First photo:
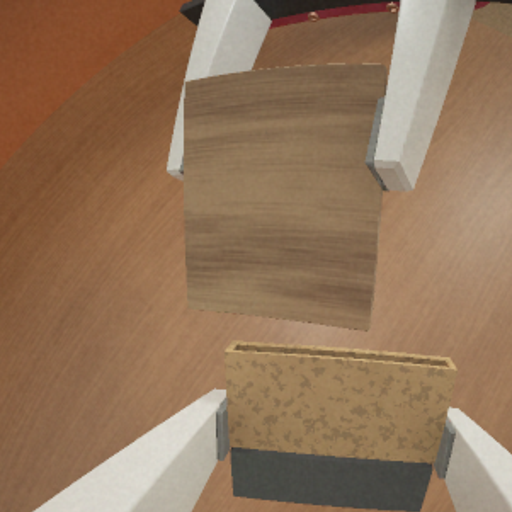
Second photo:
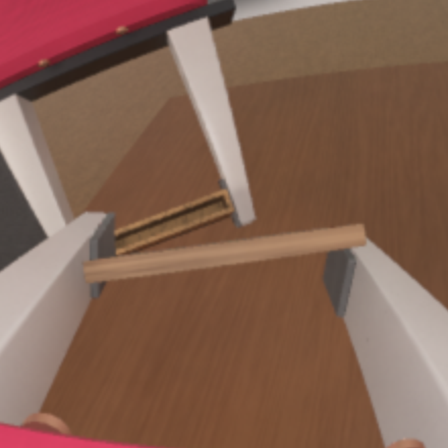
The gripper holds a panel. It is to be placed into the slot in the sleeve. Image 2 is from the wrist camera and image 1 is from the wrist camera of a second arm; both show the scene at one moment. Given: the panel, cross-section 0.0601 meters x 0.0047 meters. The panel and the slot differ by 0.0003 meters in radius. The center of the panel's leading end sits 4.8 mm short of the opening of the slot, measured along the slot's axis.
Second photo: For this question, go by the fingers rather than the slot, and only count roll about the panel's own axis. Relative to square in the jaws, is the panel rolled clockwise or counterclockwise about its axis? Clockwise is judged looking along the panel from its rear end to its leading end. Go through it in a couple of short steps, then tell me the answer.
Across its leading end, its midline runs from [137, 259] to [299, 237]
Square in the fingers, that would run from [137, 242] to [300, 254]
So it's rolled about 12° counterclockwise
=> Counterclockwise

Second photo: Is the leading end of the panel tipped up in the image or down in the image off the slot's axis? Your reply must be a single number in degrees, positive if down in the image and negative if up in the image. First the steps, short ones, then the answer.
Leading end at [218, 248]
50 mm back along its center line: [222, 251]
If it were straight, that would be at [223, 250]
The difference has a component of 0.8 px down in the image
At about 3.85 px/mm, that's 0.8 / 3.85 = 0.2 mm
Its rear end leans asin(0.2 / 50) = 0° that way
=> 0

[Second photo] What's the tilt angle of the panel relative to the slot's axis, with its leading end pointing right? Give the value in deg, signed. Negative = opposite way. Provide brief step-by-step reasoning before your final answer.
Leading end at [218, 248]
50 mm back along its center line: [222, 251]
If it were straight, that would be at [223, 250]
The difference has a component of 1.2 px left
At about 3.84 px/mm, that's 1.2 / 3.84 = 0.3 mm
Its rear end leans asin(0.3 / 50) = 0° that way
=> 0

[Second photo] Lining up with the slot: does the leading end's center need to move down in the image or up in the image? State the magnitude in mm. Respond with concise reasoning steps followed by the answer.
Leading end at [218, 248], slot at [150, 229]
Gap along the axis ≈ 4.8 mm
Pushed straight in, it lands at [218, 248]
Its miss has a component of 18.9 px down in the image
Scale that way ≈ 2.67 px/mm
Offset = 18.9 / 2.67 = 7.1 mm
=> 7.1 mm up

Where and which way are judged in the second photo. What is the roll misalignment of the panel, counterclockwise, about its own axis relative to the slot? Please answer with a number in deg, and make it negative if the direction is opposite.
-13

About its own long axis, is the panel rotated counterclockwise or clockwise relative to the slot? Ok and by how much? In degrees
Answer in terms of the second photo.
13 deg clockwise
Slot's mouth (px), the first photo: [342, 353]
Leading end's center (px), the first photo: [273, 316]
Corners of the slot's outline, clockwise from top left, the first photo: [236, 343], [445, 359], [450, 366], [232, 349]
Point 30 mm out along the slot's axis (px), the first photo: [349, 244]
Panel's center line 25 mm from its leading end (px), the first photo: [275, 236]
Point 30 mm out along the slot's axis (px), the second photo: [139, 226]
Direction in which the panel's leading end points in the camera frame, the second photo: [0.11, 0.00, 0.99]
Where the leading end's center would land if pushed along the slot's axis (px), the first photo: [273, 330]

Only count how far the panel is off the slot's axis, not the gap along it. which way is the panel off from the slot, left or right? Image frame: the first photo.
left

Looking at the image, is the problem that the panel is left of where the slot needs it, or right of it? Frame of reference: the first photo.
It's left of it.

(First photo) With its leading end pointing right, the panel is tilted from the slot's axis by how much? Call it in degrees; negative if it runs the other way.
0
